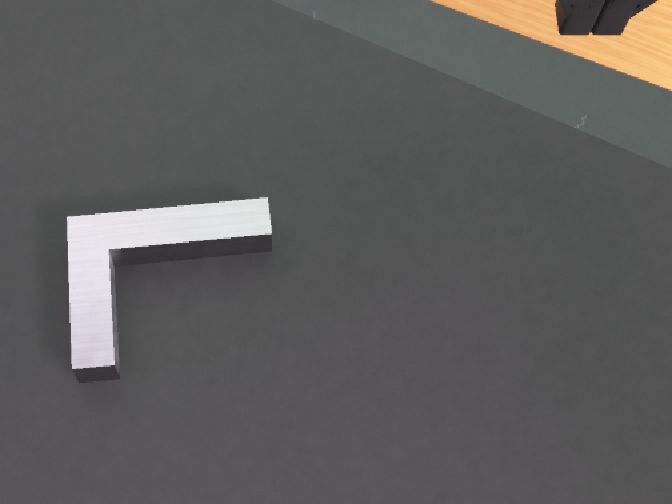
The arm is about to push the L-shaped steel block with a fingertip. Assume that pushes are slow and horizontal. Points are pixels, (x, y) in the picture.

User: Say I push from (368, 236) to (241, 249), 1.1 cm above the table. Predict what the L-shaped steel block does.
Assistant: It slides along with almost no turn.
